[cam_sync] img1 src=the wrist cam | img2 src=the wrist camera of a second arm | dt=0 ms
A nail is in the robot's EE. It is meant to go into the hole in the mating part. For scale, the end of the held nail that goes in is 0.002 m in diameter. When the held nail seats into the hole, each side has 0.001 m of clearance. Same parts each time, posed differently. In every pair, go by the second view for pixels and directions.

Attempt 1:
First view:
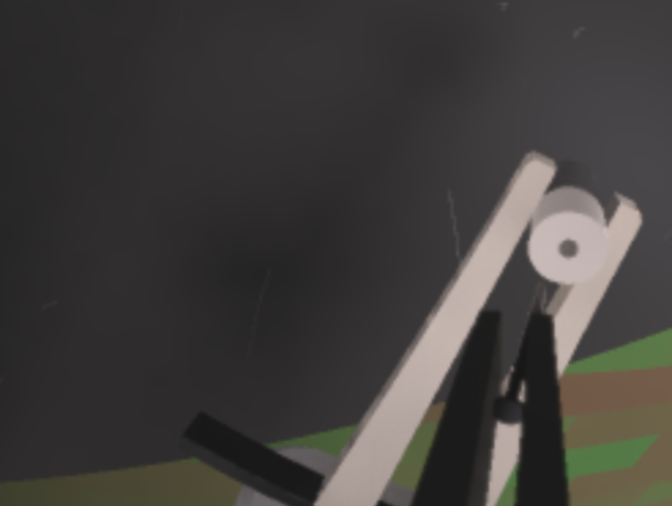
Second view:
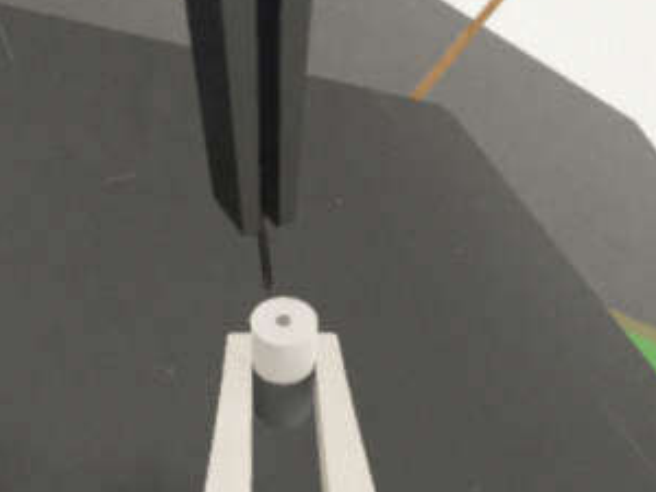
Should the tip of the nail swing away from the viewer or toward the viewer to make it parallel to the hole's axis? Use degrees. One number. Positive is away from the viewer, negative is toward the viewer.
-3
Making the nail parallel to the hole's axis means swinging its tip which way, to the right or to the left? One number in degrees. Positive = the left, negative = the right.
5
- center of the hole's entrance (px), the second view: [283, 320]
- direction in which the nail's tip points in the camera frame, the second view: [0.10, 0.71, 0.70]

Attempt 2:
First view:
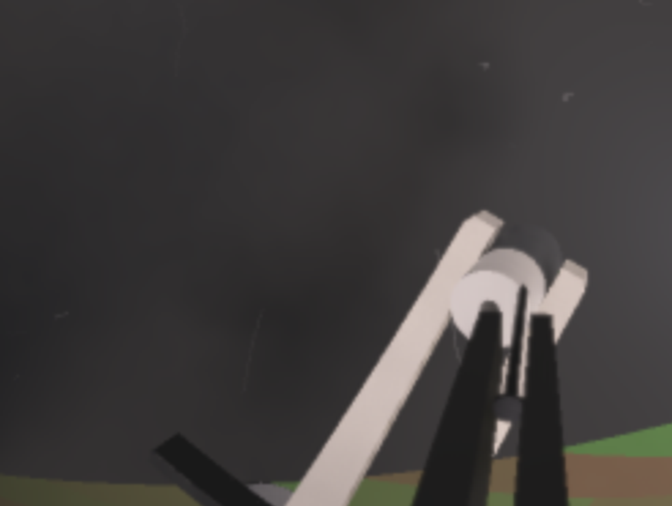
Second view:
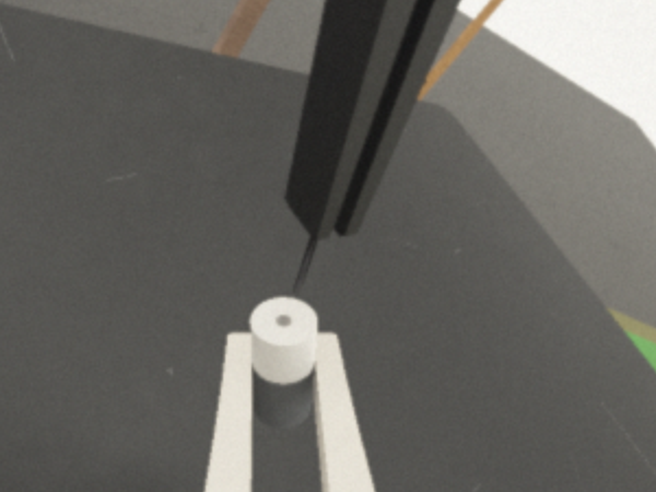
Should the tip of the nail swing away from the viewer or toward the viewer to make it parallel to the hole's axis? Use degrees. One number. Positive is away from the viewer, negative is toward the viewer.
1
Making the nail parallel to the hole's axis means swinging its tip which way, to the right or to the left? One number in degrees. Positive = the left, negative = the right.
-11
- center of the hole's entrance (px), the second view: [283, 320]
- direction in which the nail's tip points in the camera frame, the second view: [-0.19, 0.73, 0.66]

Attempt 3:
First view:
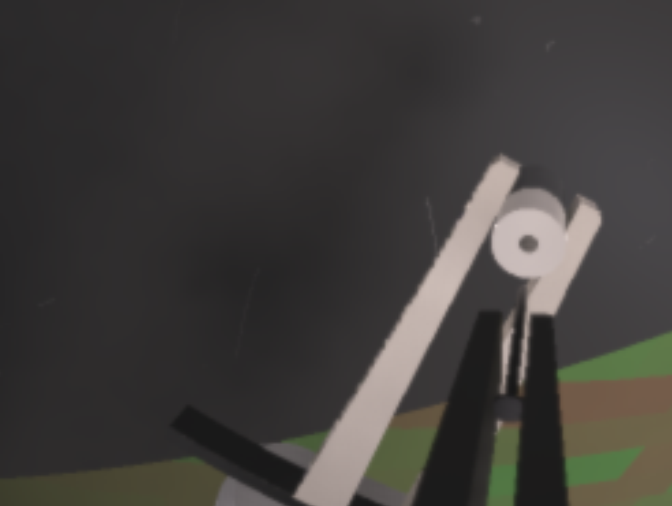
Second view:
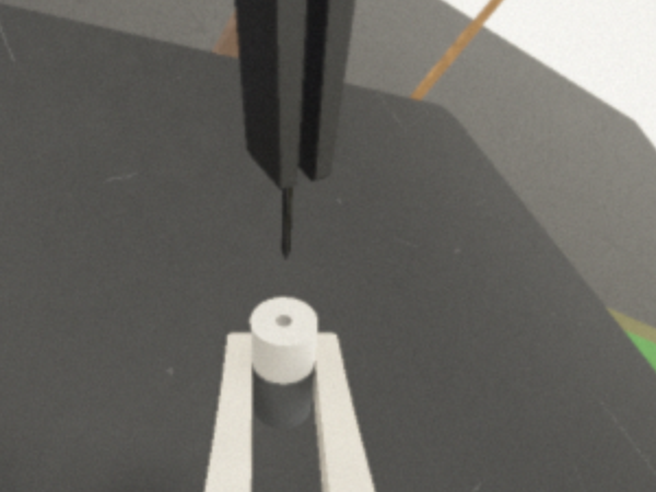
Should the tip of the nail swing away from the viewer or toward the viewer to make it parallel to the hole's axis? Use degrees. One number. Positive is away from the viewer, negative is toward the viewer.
0
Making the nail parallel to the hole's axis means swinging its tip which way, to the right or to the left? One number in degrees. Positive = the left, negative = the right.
0
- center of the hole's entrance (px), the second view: [283, 320]
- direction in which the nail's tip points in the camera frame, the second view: [0.01, 0.74, 0.67]

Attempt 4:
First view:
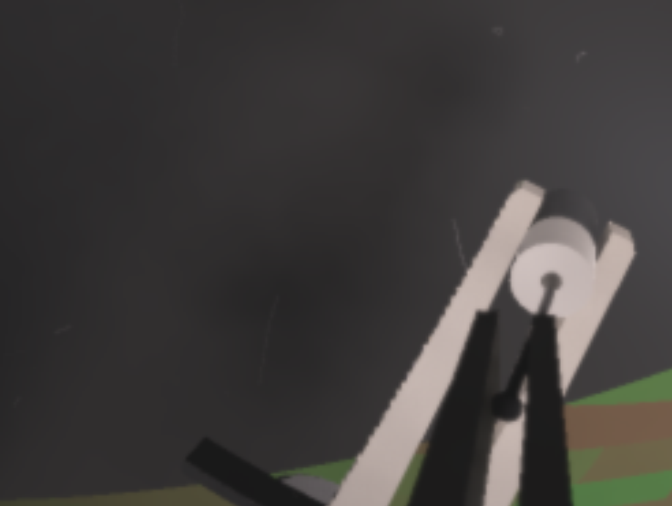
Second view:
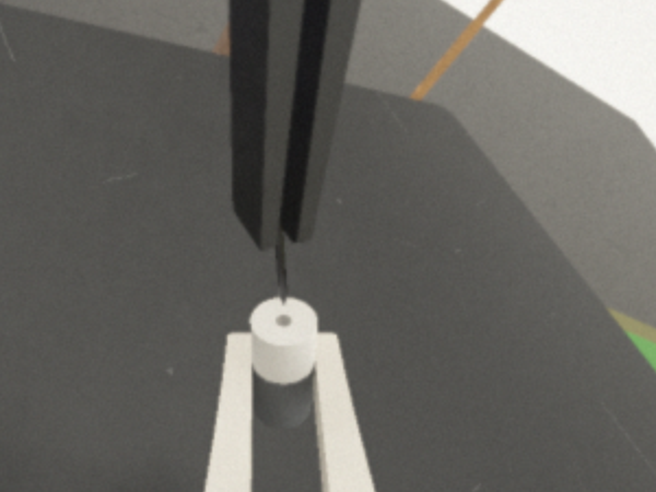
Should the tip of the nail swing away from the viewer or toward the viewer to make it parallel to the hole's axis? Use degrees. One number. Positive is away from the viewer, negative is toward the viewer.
-2
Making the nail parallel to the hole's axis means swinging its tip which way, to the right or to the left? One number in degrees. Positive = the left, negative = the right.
4
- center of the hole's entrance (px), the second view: [283, 320]
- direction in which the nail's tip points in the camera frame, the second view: [0.08, 0.72, 0.69]

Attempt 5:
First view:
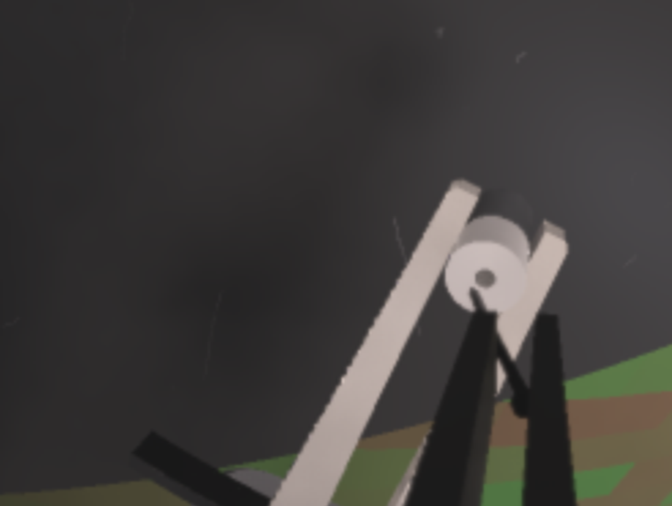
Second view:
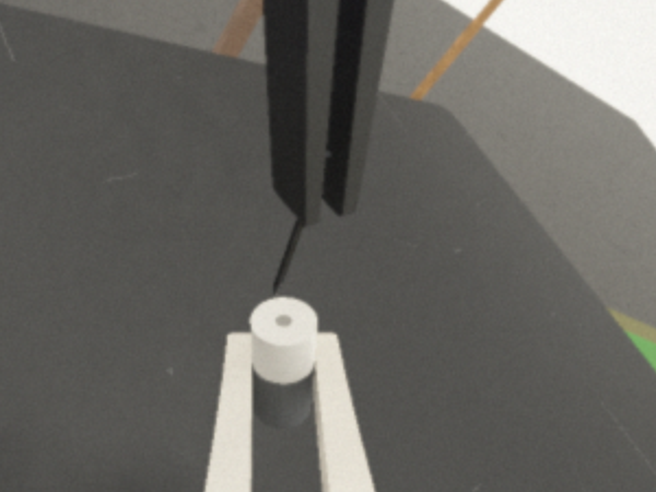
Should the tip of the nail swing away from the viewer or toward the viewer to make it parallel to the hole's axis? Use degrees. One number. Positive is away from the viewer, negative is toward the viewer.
10
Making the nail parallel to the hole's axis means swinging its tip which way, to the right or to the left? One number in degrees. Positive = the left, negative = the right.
-16
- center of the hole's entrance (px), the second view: [283, 320]
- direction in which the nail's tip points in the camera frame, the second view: [-0.27, 0.81, 0.52]
